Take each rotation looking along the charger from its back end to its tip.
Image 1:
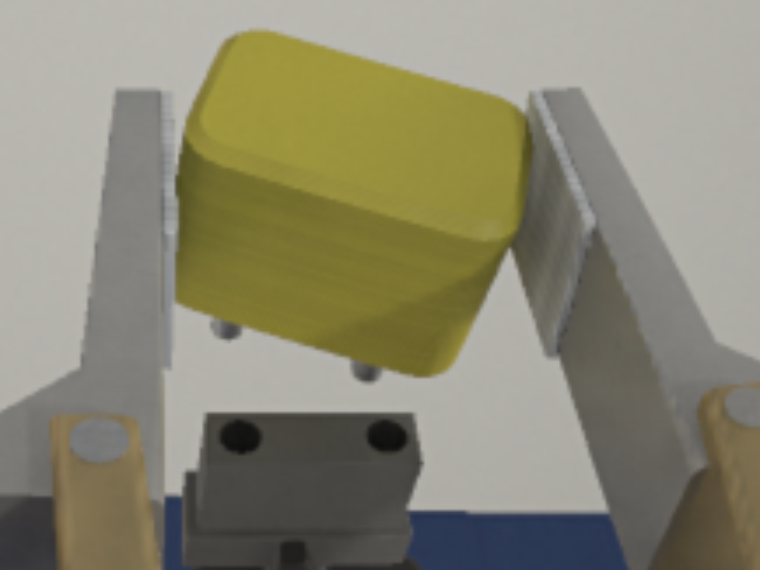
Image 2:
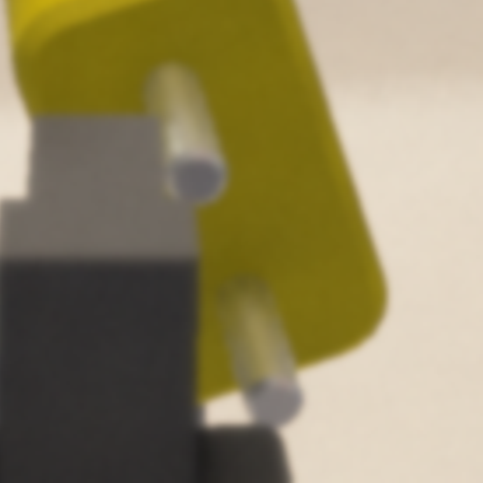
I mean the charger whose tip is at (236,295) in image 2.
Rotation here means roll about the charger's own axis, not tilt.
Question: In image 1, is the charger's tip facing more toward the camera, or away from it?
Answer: Away
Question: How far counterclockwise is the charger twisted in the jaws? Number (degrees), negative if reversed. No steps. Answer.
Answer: -19
